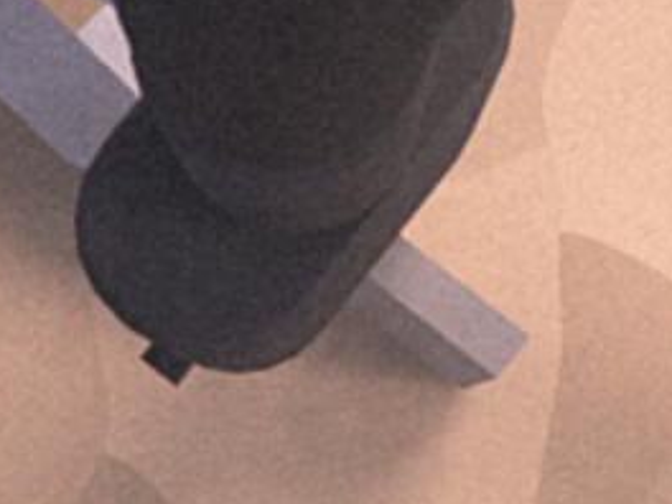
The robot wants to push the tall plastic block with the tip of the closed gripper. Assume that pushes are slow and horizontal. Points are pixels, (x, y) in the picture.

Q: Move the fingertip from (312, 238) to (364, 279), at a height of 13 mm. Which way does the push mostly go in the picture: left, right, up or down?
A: right

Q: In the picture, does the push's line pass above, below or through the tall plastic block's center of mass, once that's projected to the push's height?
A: Through it

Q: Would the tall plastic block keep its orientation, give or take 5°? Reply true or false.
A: true
